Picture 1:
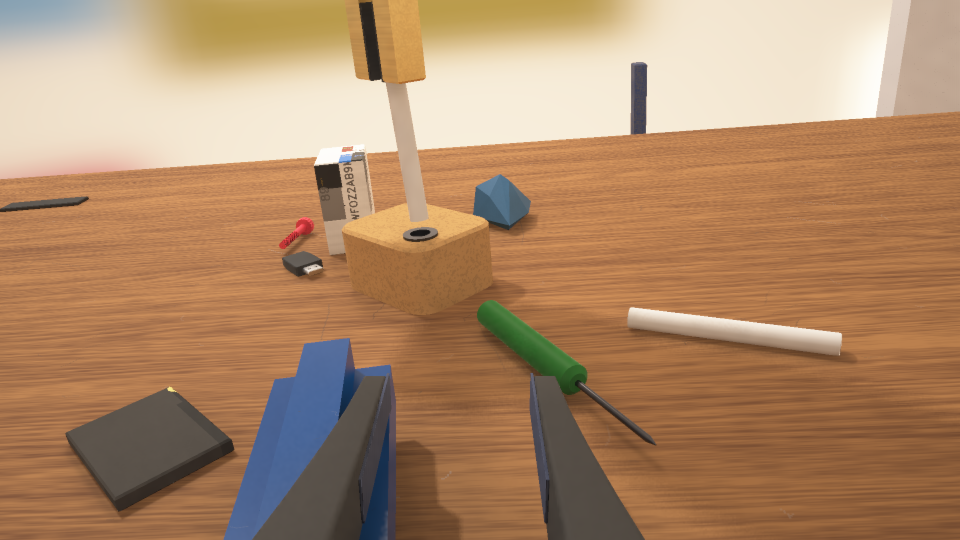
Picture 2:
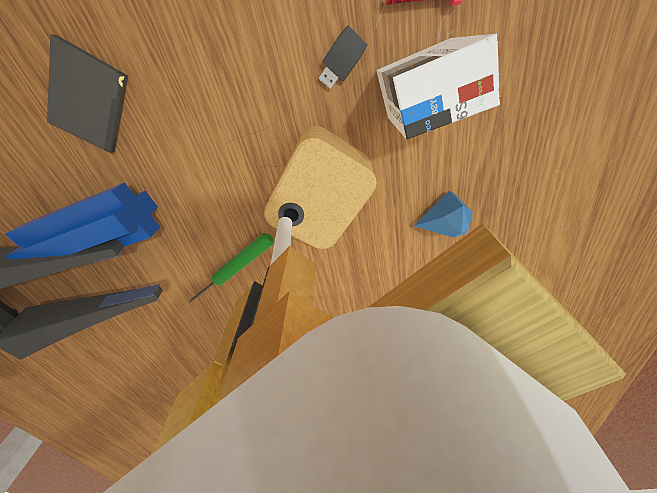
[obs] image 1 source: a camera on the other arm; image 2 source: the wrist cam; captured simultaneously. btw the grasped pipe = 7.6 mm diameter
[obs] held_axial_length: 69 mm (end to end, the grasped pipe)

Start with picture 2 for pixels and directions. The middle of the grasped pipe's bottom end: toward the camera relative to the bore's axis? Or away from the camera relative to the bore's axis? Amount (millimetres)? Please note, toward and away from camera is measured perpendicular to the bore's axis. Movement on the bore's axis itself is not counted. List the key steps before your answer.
Picture 2: tip at [285, 223], bore at [291, 215]
Picture 1: tip at [419, 219], bore at [420, 233]
Let g be the gap along the axis, d the offset away from picture 2's camera, and s the offset to the right in picture 2
s ≈ -2.0 mm
In picture 2 it looks 5.0 mm out along the axis: 0.49 g + 0.87 d + 0.01 s = 5.0
In picture 1 it looks 5.4 mm out along the axis: 0.94 g - 0.2 d + 0.26 s = 5.4
Solving: g = 6.7 mm, d = 2.0 mm
Final answer: 2.0 mm away
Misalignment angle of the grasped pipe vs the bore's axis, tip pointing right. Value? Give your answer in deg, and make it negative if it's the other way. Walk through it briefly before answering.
Tip at [285, 223]
30 mm back along its center line: [281, 251]
If it were straight, that would be at [276, 256]
The difference has a component of 3.8 px right
At about 2.23 px/mm, that's 3.8 / 2.23 = 1.7 mm
Its tail end leans asin(1.7 / 30) = 3° that way, so its tip points left
Final answer: -3
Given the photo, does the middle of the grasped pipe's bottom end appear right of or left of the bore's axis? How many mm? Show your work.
Tip at [285, 223], bore at [291, 215]
Gap along the axis ≈ 6.7 mm
Pushed straight in, it lands at [286, 217]
Its miss has a component of 3.7 px left
Scale that way ≈ 1.8 px/mm
Offset = 3.7 / 1.8 = 2.1 mm
Final answer: 2.1 mm left
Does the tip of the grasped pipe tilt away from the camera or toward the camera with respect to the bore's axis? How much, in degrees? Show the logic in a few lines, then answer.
If it were straight, the grasped pipe would be seen about 31° from end-on
It's seen about 25° from end-on
Its tail end leans 31 - 25 = 6° toward the camera, so its tip points away from the camera
Final answer: 6° away
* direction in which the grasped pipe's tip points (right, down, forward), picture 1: [0.14, 0.95, 0.28]
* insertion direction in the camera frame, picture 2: [0.01, -0.57, 0.82]
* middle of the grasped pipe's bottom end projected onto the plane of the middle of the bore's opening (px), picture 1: [421, 235]
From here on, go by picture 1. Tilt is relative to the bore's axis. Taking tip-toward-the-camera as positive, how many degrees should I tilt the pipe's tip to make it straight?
-6 degrees
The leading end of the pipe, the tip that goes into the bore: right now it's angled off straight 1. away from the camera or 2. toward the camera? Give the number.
2
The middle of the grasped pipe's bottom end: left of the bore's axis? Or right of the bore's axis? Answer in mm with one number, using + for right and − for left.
0.4
